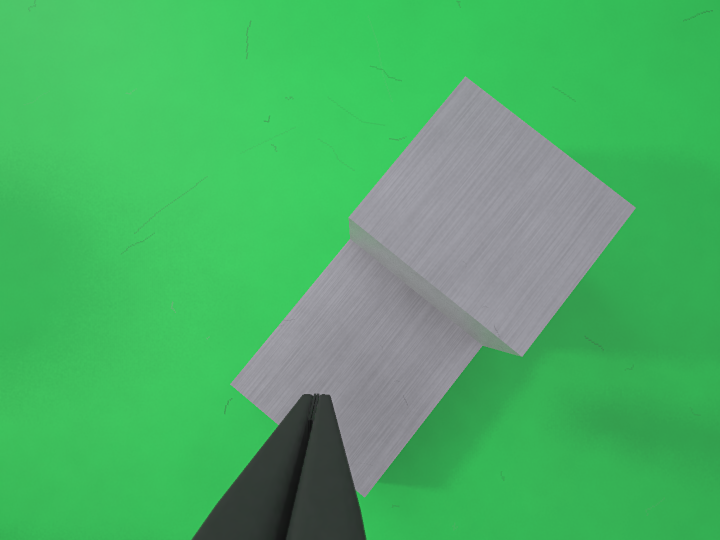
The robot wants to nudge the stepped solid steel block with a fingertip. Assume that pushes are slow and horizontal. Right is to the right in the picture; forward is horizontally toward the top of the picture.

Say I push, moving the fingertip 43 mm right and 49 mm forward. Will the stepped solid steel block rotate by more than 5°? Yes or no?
No
